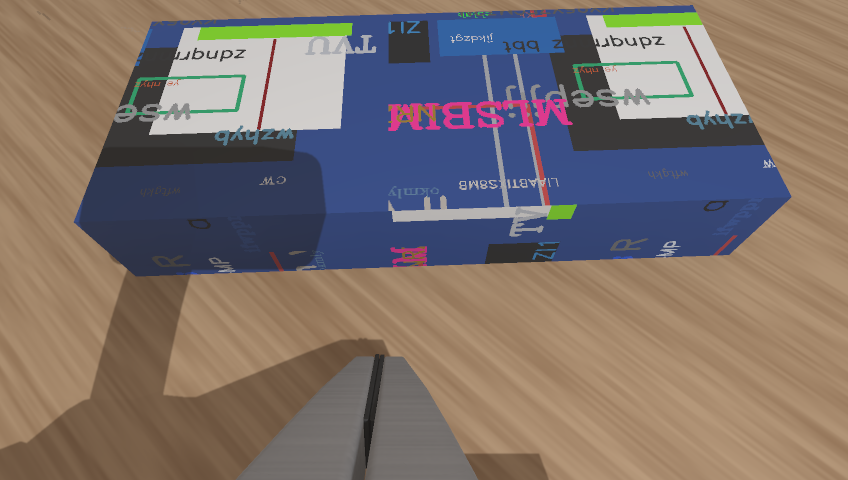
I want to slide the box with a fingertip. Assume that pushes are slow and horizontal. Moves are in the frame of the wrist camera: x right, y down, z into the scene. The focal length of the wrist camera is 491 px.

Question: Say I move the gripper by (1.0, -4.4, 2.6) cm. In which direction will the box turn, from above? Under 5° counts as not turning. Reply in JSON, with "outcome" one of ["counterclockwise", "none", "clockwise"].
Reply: {"outcome": "none"}

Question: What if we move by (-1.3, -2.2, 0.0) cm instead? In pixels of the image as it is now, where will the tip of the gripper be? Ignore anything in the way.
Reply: (319, 271)
